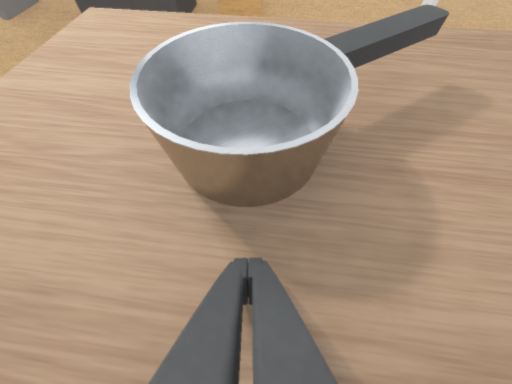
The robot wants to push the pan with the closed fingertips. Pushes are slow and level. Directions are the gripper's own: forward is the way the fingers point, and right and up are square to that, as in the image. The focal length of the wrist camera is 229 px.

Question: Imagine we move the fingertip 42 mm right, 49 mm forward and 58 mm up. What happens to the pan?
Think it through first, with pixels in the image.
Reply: The push goes from (248, 269) to (306, 156).
In the image, it goes mostly up.
The center of mass is at (257, 117). Projected to the push's height, it's at (257, 133).
The push's line passes right of the center of mass.
Pushing up, right of the center of mass, turns it counterclockwise.
Answer: It slides, and turns counterclockwise by about 25° (seen from above).
